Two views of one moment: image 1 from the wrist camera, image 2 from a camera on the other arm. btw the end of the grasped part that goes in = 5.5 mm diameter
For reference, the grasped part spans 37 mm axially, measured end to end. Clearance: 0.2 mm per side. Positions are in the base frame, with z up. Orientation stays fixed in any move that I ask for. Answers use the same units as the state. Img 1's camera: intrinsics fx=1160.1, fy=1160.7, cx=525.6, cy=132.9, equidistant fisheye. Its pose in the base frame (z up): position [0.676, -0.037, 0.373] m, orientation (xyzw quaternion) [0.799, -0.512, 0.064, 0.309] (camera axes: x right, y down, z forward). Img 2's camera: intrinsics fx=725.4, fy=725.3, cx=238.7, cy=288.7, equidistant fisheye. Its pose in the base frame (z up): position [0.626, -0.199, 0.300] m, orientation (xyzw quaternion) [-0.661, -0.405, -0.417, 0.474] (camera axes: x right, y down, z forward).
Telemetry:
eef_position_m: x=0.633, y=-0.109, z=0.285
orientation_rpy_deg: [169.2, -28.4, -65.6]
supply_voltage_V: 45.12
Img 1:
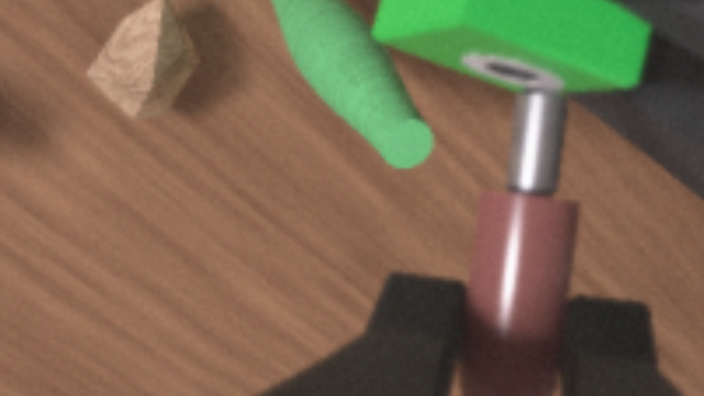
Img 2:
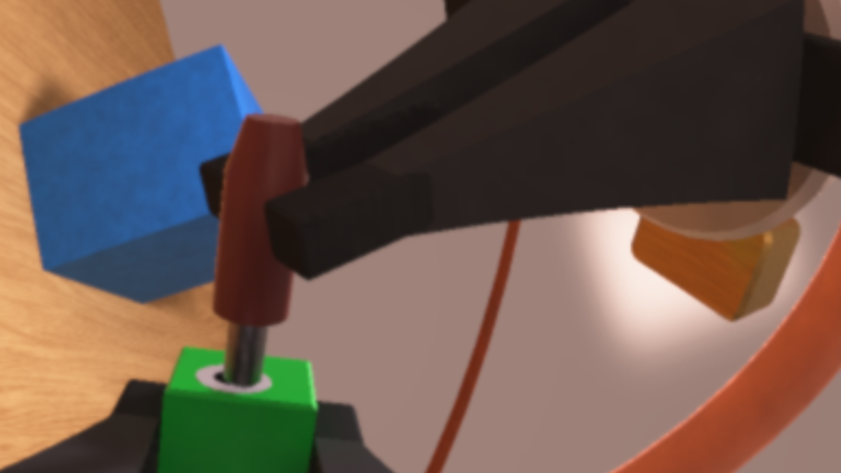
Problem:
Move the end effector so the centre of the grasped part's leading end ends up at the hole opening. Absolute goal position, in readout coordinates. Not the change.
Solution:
x=0.633, y=-0.106, z=0.283
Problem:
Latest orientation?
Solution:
[169.2, -28.4, -65.6]
